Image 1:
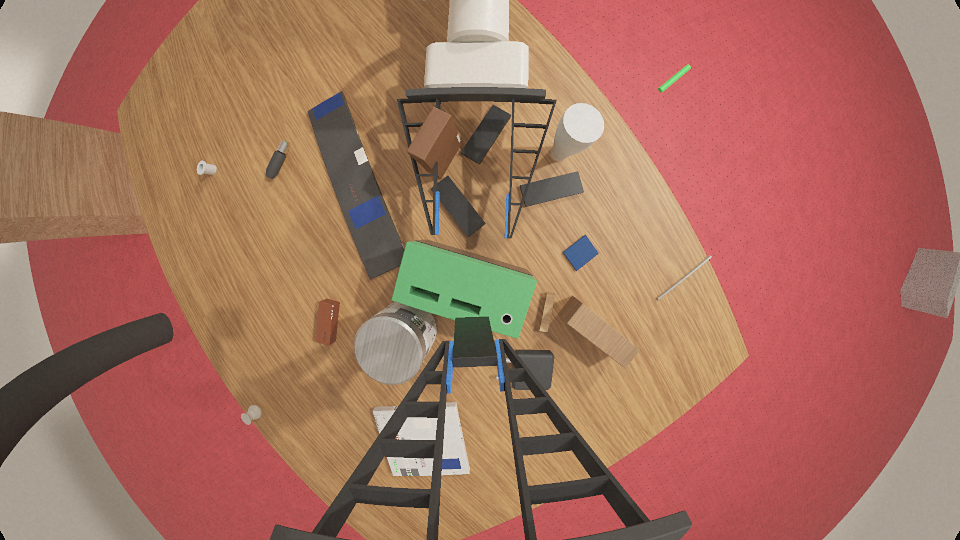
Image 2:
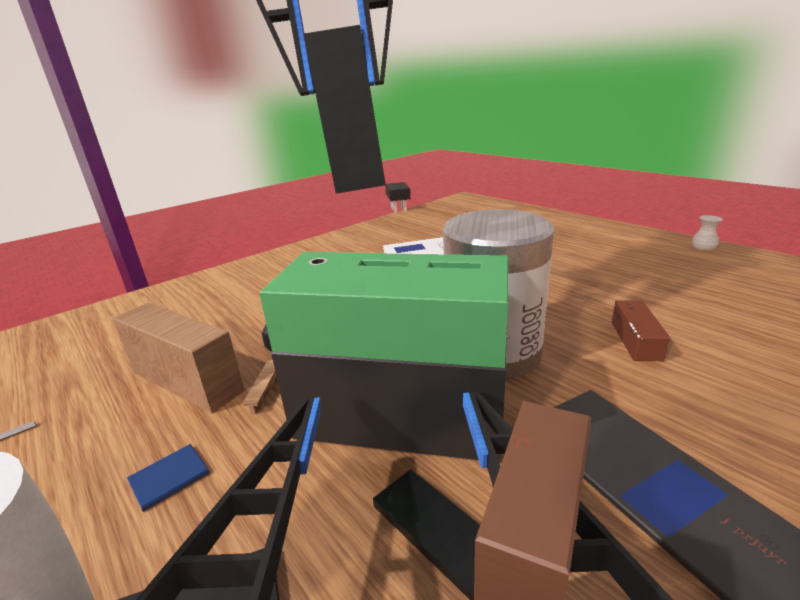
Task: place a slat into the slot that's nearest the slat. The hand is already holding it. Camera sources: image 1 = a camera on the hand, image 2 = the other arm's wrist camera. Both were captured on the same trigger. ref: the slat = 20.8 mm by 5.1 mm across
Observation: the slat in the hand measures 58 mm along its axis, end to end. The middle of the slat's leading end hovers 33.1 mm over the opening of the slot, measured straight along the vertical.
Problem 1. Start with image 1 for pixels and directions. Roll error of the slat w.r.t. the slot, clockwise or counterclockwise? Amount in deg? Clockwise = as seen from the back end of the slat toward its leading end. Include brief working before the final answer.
Across its leading end, its midline runs from [455, 321] to [488, 320]
Matched to the slot, that would run from [456, 316] to [488, 324]
So it's rolled about 18° counterclockwise
Answer: Counterclockwise, 18 degrees
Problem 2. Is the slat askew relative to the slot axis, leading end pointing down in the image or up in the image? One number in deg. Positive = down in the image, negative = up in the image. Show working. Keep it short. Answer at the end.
Leading end at [472, 320]
50 mm back along its center line: [474, 355]
If it were straight, that would be at [466, 346]
The difference has a component of 8.5 px down in the image
At about 1.93 px/mm, that's 8.5 / 1.93 = 4.4 mm
Its back end leans asin(4.4 / 50) = 5° that way, so its leading end points up in the image
Answer: -5
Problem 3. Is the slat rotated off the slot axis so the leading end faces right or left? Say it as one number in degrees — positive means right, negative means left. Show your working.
Leading end at [472, 320]
50 mm back along its center line: [474, 355]
If it were straight, that would be at [466, 346]
The difference has a component of 8.5 px right
At about 2.07 px/mm, that's 8.5 / 2.07 = 4.1 mm
Its back end leans asin(4.1 / 50) = 5° that way, so its leading end points left
Answer: -5
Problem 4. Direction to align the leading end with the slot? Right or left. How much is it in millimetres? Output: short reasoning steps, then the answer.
Leading end at [472, 320], slot at [465, 306]
Gap along the axis ≈ 33.1 mm
Pushed straight in, it lands at [474, 309]
Its miss has a component of 9.6 px right
Scale that way ≈ 1.39 px/mm
Offset = 9.6 / 1.39 = 6.9 mm
Answer: Left, 6.9 mm
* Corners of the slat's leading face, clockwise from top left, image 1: [455, 317], [488, 316], [488, 323], [455, 325]
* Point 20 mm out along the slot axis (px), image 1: [462, 313]
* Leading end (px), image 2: [360, 188]
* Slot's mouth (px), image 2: [384, 263]
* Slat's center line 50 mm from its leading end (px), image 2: [336, 53]
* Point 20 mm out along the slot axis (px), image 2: [380, 219]
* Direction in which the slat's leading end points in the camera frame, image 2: [0.15, 0.91, 0.38]
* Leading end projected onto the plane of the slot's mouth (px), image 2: [368, 262]
